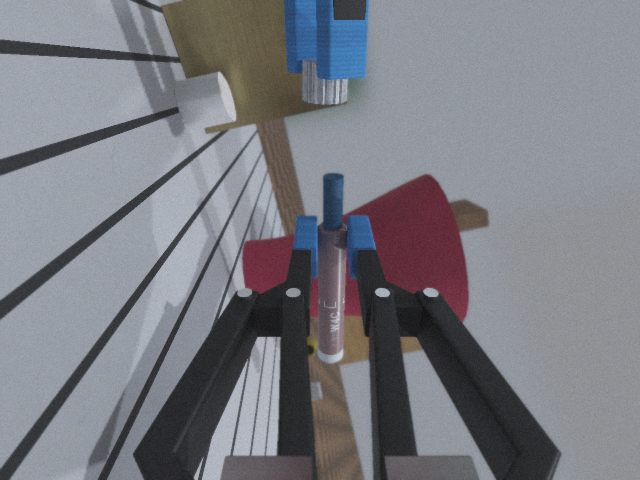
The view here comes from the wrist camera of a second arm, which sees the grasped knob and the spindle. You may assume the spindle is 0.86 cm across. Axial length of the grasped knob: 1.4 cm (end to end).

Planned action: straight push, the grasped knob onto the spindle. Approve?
Not yet. Tilt the grasped knob's rear end 2.0° away from the camera, pivoting on its leading end. Move the grasped knob 4.0 mm right and 7.0 mm towards the camera. Then push it straight on.
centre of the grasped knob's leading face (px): [324, 99]
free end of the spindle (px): [333, 176]
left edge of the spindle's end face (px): [322, 176]
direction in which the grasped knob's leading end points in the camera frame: [-0.02, 0.85, 0.52]
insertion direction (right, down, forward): [0.00, 0.87, 0.49]
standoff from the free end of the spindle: 28.6 mm
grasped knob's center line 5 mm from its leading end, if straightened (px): [324, 86]
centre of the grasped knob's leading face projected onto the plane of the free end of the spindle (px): [323, 170]
